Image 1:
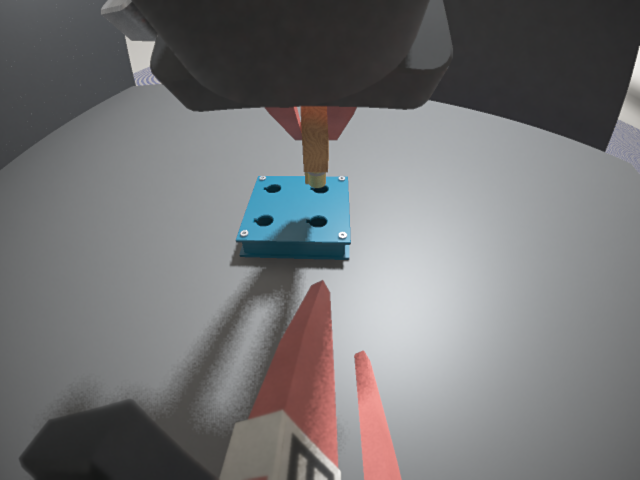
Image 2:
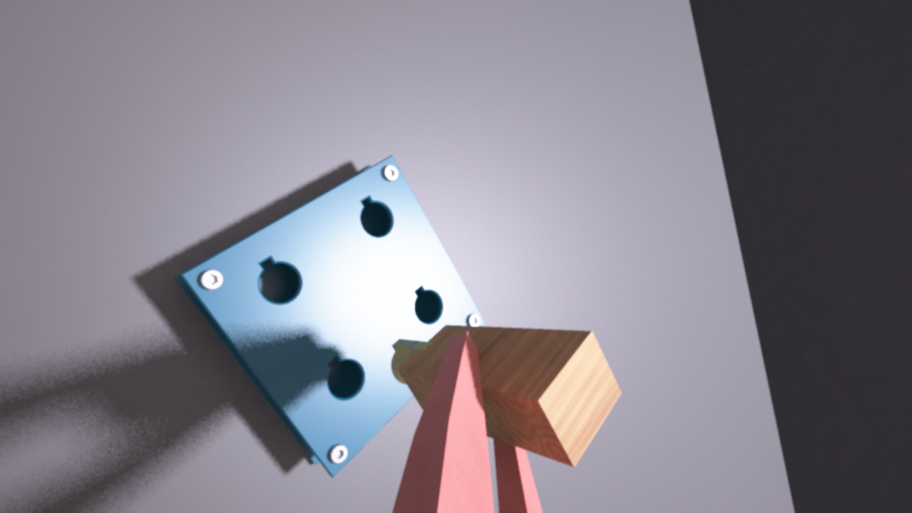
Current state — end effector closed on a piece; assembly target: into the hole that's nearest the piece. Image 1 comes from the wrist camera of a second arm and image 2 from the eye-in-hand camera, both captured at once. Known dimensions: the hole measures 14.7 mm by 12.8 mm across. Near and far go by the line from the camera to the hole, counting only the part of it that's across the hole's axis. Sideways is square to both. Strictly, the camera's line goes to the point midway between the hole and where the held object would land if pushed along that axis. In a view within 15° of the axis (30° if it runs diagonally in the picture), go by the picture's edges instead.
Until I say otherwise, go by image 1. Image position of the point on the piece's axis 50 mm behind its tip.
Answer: [315, 115]
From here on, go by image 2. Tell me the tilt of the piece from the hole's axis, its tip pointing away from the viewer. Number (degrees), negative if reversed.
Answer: 0
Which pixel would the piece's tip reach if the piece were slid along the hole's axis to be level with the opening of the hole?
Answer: [369, 355]
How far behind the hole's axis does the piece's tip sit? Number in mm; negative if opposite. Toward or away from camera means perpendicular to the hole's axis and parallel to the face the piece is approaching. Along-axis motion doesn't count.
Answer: 6
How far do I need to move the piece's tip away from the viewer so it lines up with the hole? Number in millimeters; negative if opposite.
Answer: -6
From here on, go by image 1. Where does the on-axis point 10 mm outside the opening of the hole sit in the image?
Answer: [317, 210]
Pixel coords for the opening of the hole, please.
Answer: [318, 221]
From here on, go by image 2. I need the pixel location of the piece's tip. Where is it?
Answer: [407, 363]
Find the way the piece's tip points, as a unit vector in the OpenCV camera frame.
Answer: [-0.60, 0.09, 0.79]
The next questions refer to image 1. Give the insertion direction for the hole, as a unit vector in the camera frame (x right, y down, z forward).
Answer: [0.01, 0.72, 0.69]
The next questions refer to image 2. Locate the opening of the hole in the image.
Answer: [346, 379]
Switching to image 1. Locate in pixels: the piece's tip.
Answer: [317, 183]
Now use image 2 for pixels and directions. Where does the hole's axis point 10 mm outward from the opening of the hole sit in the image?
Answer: [359, 383]
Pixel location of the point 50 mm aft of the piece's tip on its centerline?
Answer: [529, 386]
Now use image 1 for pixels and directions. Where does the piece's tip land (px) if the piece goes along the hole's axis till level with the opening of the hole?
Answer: [317, 211]
